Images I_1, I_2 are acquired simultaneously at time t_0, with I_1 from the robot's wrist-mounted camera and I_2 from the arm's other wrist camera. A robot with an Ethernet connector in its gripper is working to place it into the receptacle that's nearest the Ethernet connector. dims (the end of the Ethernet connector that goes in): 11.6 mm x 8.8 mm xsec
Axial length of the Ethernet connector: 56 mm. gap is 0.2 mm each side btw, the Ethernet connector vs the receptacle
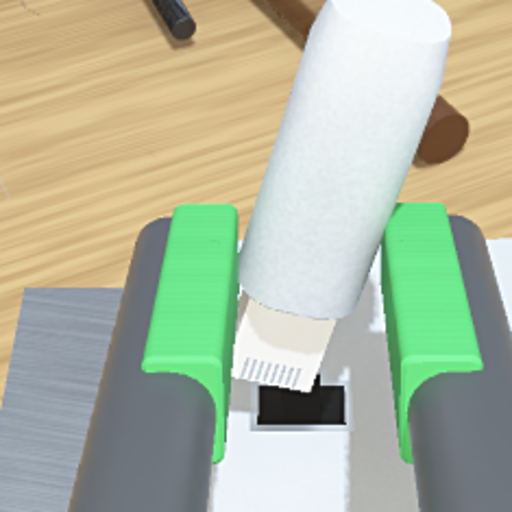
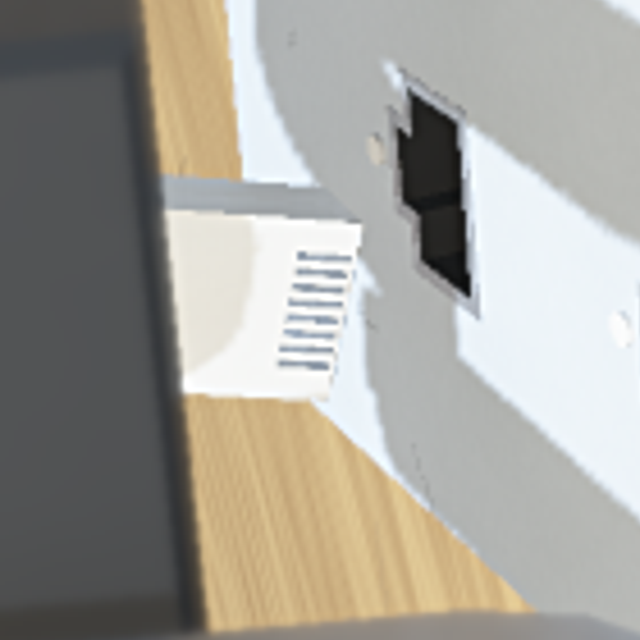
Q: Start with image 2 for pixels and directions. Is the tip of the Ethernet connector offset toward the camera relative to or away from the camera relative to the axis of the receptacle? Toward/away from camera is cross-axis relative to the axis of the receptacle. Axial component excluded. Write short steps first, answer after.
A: Image 2: tip at [330, 293], receptacle at [440, 193]
Image 1: tip at [266, 367], receptacle at [301, 405]
Let g be the gap along the axis, d the offset away from image 2's camera, and s the offset downward in image 2
s ≈ 4.3 mm
In image 2 it looks 8.1 mm out along the axis: 0.92 g + 0.39 d = 8.1
In image 1 it looks -4.6 mm across the axis (right is positive): -0.43 d - 0.9 s = -4.6
Solving: g = 8.1 mm, d = 1.7 mm
=> Away
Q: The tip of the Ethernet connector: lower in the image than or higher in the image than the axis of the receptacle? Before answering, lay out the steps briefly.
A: Tip at [330, 293], receptacle at [440, 193]
Gap along the axis ≈ 8.2 mm
Pushed straight in, it lands at [449, 263]
Its miss has a component of 70.1 px down in the image
Scale that way ≈ 16.19 px/mm
Offset = 70.1 / 16.19 = 4.3 mm
=> Lower
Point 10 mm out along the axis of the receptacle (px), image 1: [300, 355]
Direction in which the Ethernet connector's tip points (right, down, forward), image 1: [-0.24, 0.82, 0.52]
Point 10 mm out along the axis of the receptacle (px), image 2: [293, 229]
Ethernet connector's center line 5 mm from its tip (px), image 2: [254, 288]
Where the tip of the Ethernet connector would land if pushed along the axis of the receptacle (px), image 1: [268, 408]
